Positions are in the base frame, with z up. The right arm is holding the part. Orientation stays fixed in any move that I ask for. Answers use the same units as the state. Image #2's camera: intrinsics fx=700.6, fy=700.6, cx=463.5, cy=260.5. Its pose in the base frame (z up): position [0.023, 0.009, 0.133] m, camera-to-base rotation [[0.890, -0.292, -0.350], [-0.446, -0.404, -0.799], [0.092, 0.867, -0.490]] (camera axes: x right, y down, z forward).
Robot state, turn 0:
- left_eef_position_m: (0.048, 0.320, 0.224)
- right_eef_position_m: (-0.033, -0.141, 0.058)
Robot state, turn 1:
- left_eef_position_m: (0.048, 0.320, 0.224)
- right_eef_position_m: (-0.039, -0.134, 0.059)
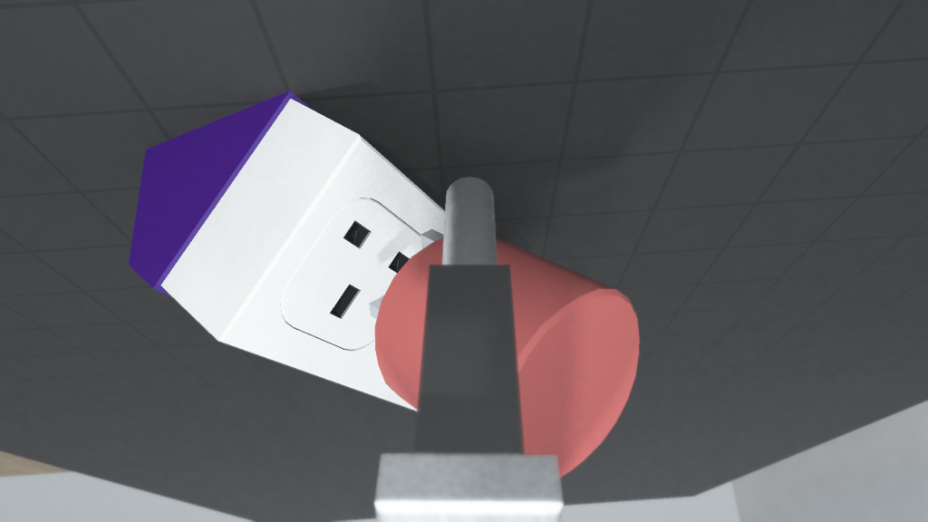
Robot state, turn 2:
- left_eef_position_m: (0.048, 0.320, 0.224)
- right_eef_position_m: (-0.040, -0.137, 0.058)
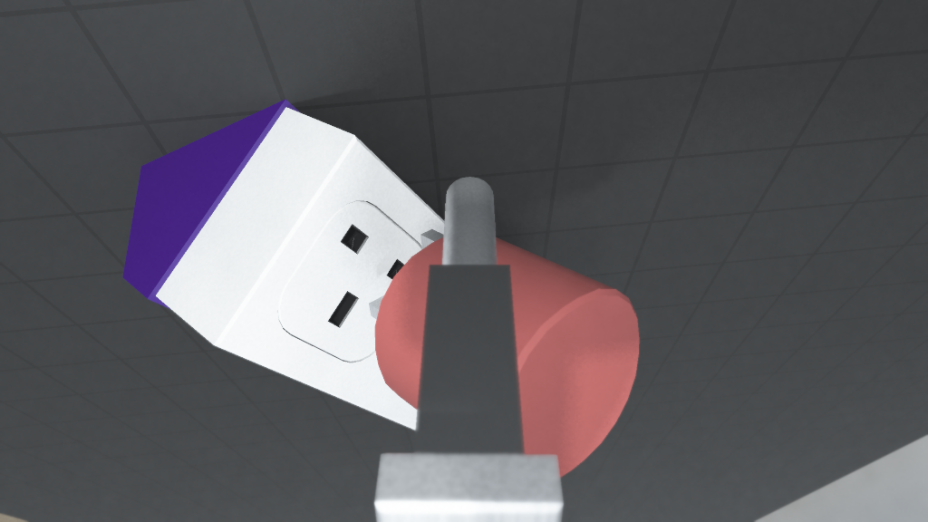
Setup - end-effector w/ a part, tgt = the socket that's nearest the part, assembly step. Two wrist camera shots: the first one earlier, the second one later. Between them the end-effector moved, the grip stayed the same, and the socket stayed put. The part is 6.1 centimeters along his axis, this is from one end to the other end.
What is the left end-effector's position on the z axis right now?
0.224 m

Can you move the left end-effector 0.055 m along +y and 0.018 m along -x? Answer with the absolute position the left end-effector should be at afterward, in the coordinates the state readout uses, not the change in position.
(0.030, 0.375, 0.224)
